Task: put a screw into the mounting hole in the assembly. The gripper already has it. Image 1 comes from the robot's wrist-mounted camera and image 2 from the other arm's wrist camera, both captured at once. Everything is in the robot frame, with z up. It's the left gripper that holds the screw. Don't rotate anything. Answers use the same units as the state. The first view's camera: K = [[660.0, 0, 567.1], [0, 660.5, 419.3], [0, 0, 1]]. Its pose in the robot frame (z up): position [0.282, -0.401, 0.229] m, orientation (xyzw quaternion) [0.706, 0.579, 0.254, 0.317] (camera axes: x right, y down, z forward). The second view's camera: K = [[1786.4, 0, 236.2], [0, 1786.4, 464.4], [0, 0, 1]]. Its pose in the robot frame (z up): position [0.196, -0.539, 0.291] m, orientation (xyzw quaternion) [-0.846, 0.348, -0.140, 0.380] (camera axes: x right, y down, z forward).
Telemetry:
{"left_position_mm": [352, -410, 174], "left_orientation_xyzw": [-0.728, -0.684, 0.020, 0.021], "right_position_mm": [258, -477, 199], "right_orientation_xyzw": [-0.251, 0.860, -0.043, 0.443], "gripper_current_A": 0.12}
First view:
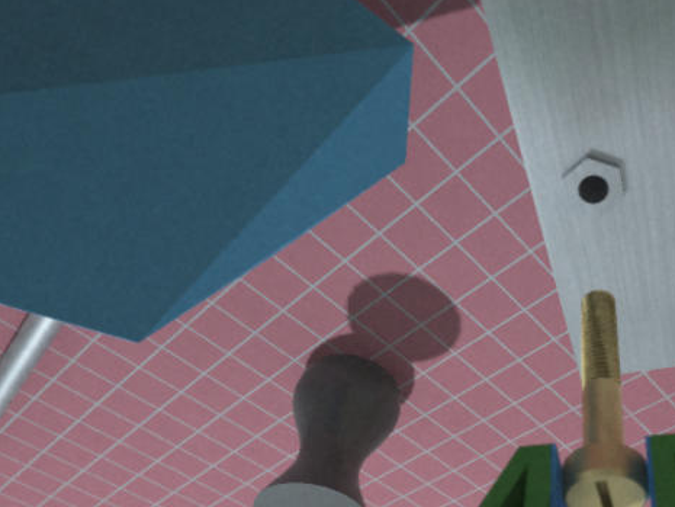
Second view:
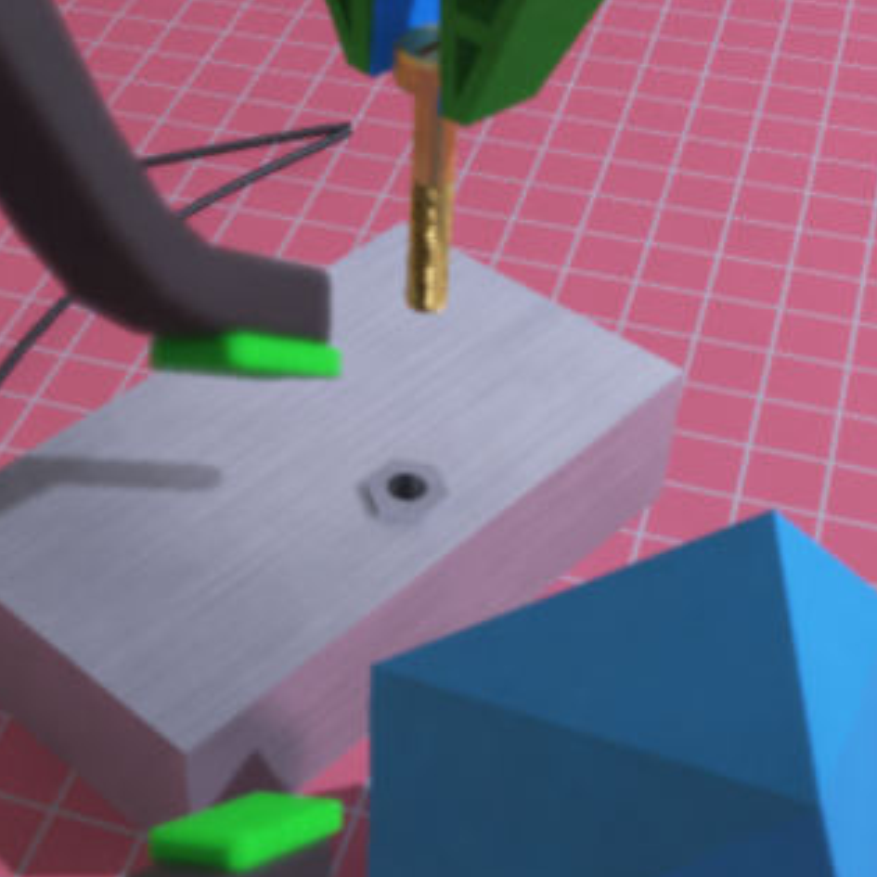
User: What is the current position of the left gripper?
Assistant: [352, -410, 174]
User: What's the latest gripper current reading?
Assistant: 0.12 A
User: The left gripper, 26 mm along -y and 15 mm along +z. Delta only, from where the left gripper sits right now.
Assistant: [0, -26, 15]
